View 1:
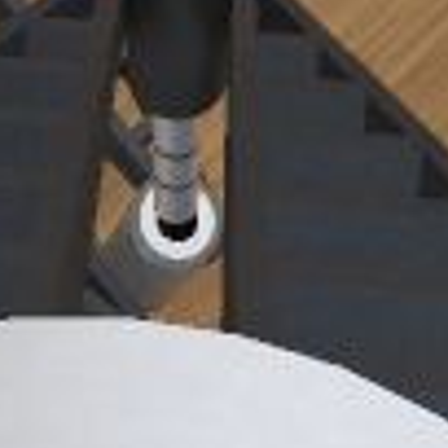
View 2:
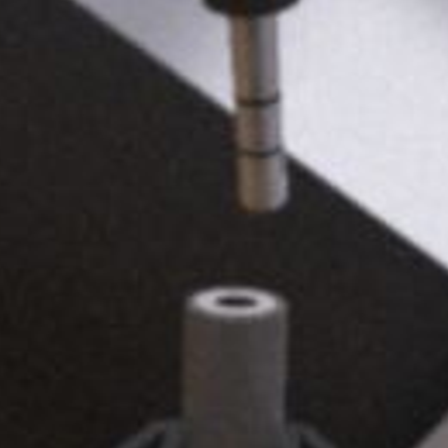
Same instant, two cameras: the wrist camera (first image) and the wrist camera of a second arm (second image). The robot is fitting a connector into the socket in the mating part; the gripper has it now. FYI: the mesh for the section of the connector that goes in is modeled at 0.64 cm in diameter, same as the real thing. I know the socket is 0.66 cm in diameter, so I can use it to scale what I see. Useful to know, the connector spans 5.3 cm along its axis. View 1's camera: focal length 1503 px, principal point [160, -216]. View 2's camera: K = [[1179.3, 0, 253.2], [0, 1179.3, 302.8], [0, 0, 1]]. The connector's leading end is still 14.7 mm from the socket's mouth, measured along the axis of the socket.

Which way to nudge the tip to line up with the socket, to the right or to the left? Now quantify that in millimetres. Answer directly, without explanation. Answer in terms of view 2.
3.4 mm left
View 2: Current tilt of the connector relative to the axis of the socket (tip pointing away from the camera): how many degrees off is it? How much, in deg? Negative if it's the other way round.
20
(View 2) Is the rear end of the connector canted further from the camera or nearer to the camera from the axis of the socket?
nearer
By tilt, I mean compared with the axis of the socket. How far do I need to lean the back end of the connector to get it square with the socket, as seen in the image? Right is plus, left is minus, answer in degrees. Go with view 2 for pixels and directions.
5°
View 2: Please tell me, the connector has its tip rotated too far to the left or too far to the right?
Too far to the right.
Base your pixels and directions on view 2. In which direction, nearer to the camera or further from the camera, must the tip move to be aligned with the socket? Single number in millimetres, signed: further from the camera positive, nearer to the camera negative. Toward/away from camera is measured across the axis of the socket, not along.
0.7
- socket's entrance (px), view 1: [177, 219]
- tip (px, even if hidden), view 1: [176, 207]
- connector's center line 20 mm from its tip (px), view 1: [176, 124]
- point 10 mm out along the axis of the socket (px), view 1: [189, 203]
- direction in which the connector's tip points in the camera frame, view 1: [0.00, 0.74, 0.68]
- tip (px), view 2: [263, 203]
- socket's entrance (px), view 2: [236, 302]
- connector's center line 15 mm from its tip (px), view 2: [258, 106]
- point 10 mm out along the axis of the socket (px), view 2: [238, 234]
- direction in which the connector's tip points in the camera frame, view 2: [0.05, 0.80, 0.60]
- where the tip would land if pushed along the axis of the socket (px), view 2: [259, 304]
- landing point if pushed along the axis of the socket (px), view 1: [158, 231]
